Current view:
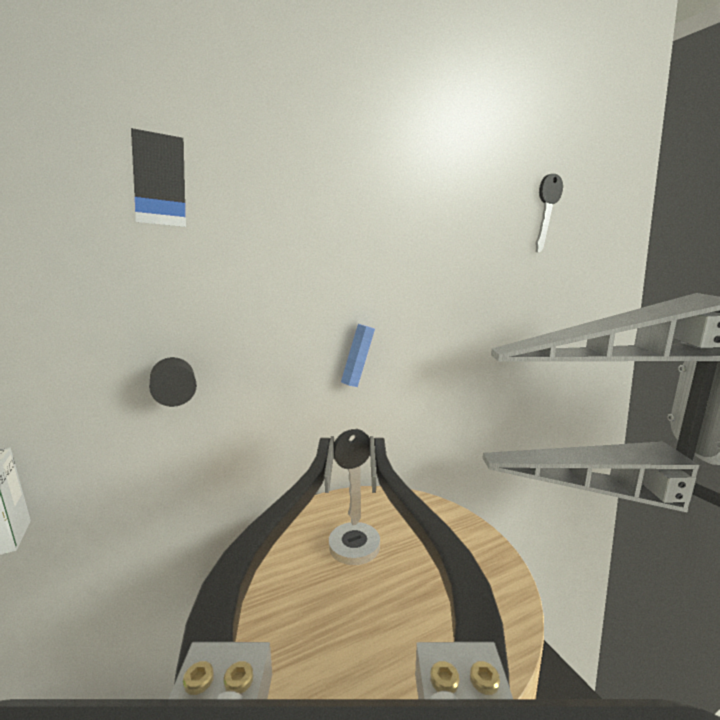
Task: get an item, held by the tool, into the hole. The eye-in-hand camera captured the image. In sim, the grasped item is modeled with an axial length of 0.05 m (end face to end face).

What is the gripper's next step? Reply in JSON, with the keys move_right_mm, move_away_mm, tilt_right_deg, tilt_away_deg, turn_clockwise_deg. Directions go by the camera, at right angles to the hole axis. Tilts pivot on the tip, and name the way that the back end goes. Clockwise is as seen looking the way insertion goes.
{"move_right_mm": 0.1, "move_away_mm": 0.0, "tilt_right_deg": 0, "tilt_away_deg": 0, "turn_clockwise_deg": 0}
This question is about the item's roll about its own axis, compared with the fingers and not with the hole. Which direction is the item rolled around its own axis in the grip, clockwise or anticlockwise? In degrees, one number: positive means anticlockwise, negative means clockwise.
25
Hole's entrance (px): (354, 538)
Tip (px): (353, 523)
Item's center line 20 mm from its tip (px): (353, 487)
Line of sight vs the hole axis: 50 degrees
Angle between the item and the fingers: 90 degrees
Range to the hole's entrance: 21.8 cm
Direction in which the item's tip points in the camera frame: [0.01, 0.96, 0.27]
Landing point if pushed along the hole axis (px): (354, 538)
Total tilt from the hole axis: 0 degrees
